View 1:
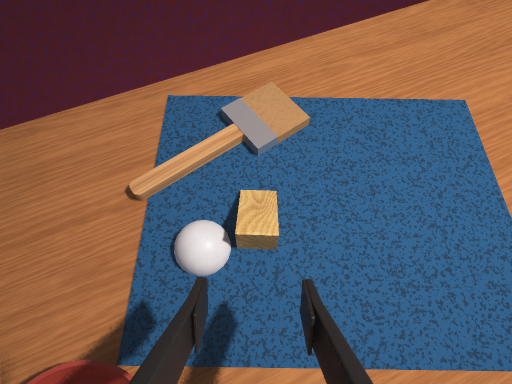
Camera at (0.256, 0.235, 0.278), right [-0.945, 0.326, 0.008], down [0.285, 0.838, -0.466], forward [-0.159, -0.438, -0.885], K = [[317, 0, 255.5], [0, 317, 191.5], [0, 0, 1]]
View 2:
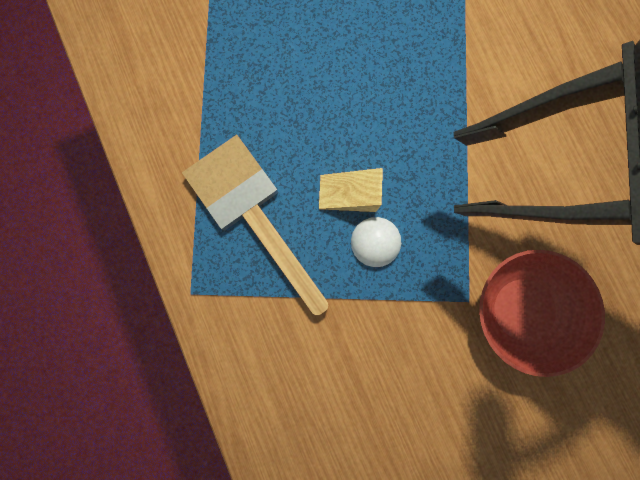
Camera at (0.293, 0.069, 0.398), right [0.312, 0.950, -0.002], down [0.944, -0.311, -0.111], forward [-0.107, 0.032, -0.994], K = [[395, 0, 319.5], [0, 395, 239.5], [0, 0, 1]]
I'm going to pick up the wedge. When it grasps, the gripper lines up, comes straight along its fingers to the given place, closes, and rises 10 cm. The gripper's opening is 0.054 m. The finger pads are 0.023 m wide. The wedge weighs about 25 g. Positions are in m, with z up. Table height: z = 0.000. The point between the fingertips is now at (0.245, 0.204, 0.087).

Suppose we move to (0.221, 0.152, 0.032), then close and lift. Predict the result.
It's held firmly, and lifts cleanly.

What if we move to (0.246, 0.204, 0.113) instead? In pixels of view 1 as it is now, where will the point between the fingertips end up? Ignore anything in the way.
(252, 286)

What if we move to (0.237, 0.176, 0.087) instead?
(251, 247)
